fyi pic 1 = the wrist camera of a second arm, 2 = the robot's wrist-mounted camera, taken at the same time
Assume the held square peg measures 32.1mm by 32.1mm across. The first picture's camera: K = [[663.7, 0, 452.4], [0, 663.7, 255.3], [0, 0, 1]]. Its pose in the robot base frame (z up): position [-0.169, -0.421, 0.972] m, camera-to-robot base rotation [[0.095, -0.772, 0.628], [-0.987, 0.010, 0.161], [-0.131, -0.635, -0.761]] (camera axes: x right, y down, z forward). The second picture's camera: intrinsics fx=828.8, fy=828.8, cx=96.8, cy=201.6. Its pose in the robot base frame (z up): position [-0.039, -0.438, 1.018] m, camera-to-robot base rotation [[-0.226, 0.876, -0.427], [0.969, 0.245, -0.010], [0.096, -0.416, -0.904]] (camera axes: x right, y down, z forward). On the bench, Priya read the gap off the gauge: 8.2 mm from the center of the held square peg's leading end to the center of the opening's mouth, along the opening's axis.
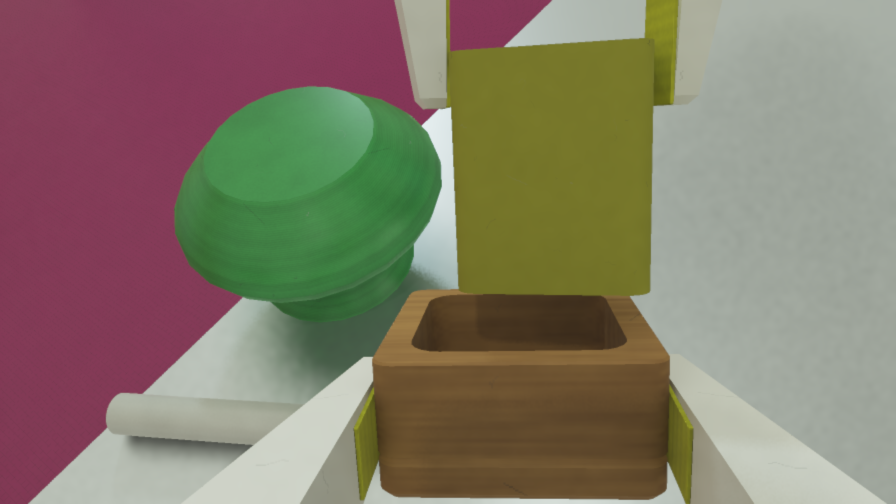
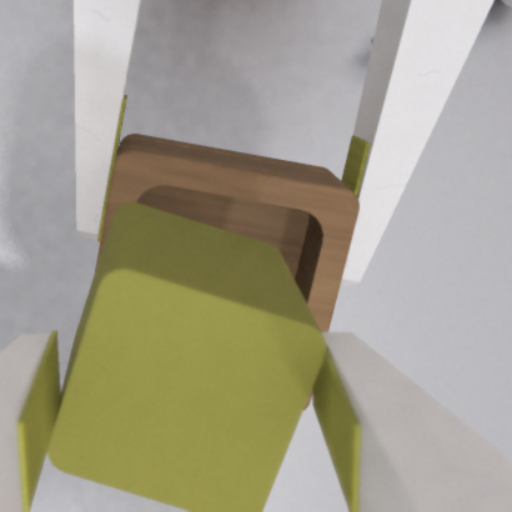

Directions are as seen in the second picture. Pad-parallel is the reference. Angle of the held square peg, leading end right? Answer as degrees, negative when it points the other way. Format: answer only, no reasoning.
-1

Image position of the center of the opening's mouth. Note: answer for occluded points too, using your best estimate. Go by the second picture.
(214, 287)

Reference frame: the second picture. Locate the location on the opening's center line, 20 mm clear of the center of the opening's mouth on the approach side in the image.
(223, 325)

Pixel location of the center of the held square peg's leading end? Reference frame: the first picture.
(556, 272)

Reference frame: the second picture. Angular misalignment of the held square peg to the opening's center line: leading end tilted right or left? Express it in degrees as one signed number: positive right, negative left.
0

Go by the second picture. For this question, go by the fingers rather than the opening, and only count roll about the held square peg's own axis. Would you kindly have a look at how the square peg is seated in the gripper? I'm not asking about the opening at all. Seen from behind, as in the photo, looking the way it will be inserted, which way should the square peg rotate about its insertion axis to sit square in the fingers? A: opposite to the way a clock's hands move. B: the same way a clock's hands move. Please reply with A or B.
A

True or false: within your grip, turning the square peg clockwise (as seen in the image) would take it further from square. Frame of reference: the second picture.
True

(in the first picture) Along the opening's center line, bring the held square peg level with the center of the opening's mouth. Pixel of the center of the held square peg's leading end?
(556, 314)

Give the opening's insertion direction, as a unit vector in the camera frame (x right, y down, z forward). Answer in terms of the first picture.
[0.04, 0.98, 0.20]

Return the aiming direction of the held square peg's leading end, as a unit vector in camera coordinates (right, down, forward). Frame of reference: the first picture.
[0.04, 0.98, 0.20]

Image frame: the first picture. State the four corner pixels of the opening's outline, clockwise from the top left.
(432, 295), (602, 292), (632, 349), (406, 352)

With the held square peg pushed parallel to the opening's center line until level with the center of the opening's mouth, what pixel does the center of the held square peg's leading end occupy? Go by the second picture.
(175, 288)

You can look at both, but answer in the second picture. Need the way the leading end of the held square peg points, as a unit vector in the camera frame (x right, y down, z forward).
[0.07, -0.23, 0.97]

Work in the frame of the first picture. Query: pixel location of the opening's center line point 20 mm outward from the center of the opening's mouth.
(514, 212)

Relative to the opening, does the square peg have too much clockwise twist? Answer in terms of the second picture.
Yes.

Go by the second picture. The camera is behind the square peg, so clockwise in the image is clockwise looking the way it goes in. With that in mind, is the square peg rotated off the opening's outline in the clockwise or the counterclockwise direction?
It's rotated off in the clockwise direction.

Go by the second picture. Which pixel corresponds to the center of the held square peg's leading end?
(176, 303)

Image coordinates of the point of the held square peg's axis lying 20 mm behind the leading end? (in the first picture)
(554, 165)

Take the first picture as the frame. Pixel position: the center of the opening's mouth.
(516, 318)
